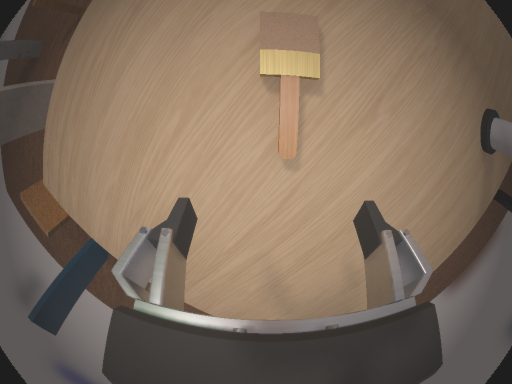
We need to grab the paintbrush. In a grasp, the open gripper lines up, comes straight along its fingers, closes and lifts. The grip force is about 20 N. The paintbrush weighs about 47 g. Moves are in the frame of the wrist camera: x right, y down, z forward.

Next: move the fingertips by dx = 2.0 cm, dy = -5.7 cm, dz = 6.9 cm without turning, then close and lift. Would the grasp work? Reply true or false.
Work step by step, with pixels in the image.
Open fingertips: [235, 147] and [340, 150]
Their height above the table: 0.9 cm
Way in: clear.
The fingers overlap it by 0.6 cm from their tips.
Width at the pads: 1.7 cm
Once gripped, the pads press on it head-on.
Weight: about 47 g
Center of mass: [289, 67]
The pads can hold that.
Answer: true
